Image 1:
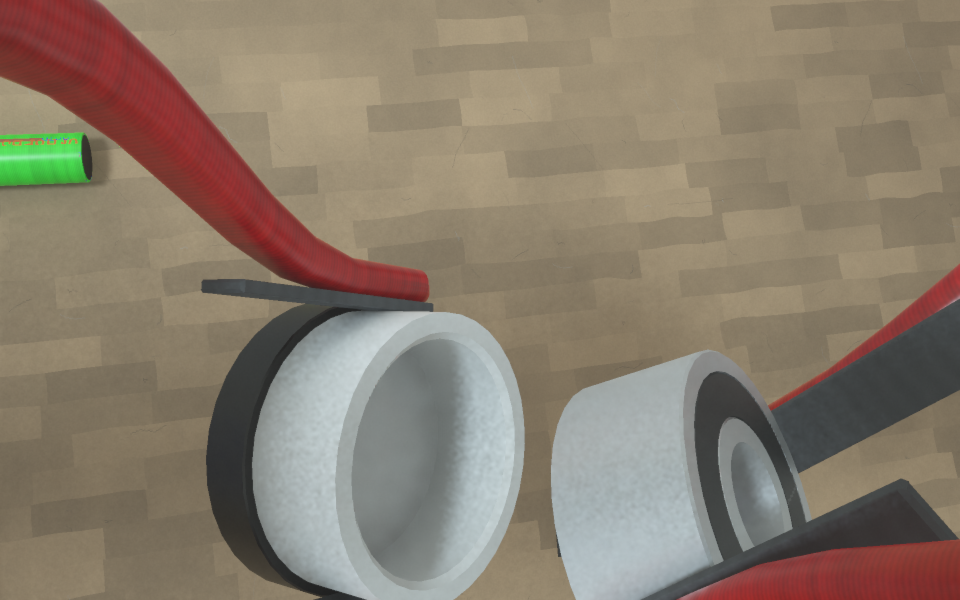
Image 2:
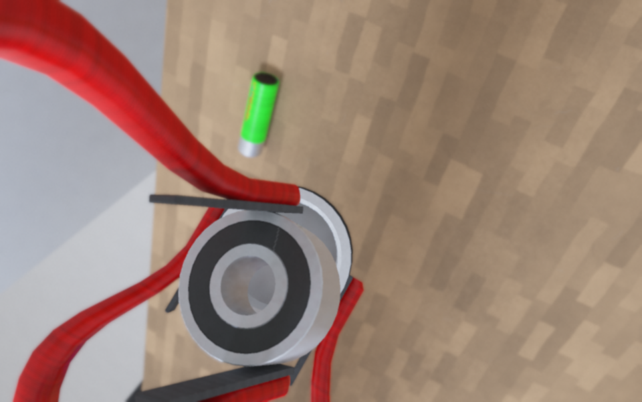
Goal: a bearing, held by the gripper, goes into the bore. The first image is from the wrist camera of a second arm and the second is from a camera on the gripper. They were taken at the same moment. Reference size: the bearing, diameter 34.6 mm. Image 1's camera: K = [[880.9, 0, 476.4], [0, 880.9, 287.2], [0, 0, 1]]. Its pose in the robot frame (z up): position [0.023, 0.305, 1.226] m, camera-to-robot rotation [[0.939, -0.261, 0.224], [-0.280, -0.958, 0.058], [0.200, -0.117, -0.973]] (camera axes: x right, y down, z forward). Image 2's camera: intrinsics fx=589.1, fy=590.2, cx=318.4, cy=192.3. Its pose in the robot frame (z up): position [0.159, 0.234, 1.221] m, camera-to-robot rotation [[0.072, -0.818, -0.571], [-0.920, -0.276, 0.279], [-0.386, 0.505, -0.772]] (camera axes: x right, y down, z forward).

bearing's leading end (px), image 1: (634, 528)
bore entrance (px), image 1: (442, 458)
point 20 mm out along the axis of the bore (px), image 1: (559, 476)
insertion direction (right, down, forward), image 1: [-0.80, 0.00, 0.60]
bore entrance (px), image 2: (280, 256)
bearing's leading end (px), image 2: (272, 291)
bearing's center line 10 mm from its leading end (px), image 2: (256, 287)
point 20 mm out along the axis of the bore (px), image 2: (275, 260)
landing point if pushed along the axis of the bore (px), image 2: (281, 278)
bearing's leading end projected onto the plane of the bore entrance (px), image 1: (415, 488)
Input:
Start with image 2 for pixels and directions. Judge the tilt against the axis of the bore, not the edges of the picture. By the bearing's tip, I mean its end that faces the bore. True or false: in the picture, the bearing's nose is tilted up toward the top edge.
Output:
False
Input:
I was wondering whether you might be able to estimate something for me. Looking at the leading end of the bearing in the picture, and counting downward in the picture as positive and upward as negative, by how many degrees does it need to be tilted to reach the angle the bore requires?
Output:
-11°
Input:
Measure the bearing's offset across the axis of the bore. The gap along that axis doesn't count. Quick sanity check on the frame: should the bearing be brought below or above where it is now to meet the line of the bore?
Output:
Above
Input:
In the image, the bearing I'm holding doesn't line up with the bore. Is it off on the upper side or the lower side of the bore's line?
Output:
lower
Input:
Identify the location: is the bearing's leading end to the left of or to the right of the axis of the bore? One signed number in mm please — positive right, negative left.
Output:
+0.4
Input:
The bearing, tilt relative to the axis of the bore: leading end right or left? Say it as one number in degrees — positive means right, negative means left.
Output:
+16
